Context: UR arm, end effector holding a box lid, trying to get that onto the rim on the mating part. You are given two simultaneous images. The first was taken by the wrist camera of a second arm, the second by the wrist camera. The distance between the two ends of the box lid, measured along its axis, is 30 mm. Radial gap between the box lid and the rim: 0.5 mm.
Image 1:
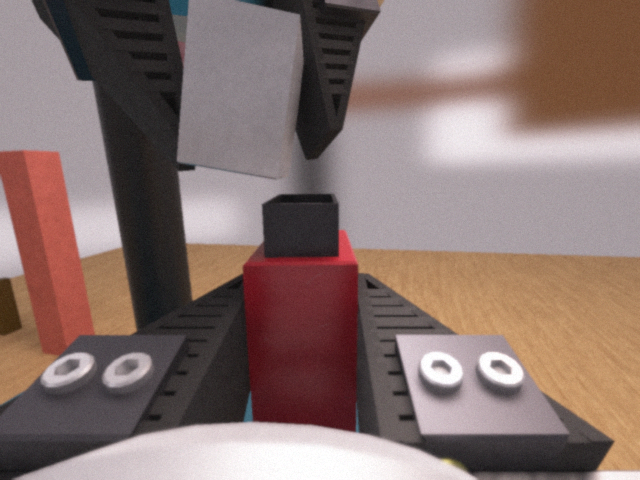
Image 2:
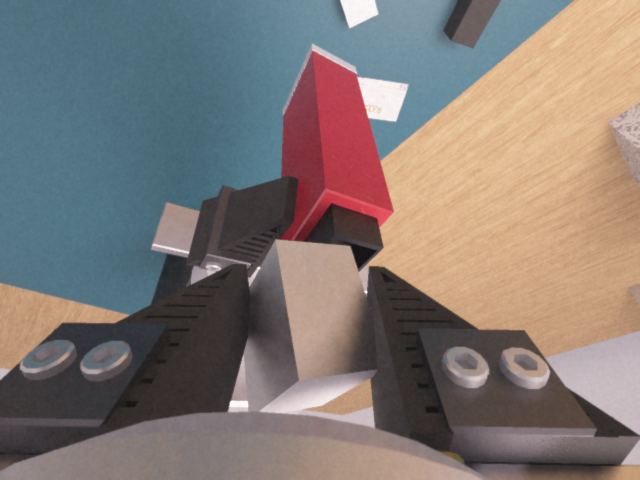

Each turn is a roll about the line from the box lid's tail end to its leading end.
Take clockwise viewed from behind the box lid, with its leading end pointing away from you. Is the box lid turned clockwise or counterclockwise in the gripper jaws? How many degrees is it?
clockwise, 27°
